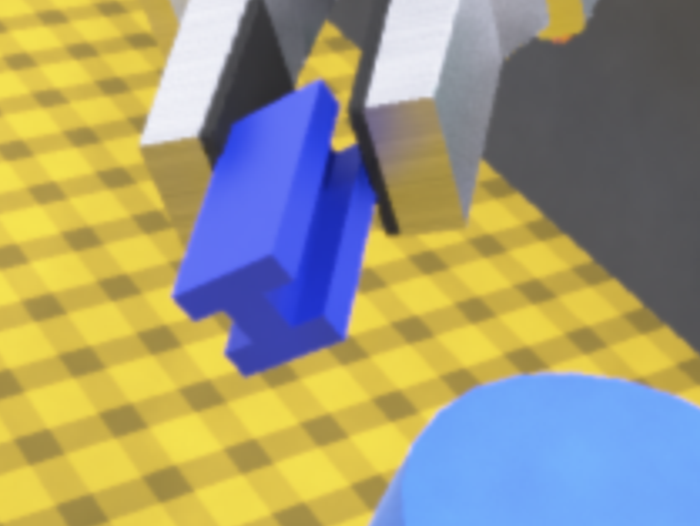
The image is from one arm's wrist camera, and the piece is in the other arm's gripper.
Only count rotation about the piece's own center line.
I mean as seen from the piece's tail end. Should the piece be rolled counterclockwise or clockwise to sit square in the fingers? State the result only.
Counterclockwise
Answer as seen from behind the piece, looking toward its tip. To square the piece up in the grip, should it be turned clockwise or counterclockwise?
Counterclockwise
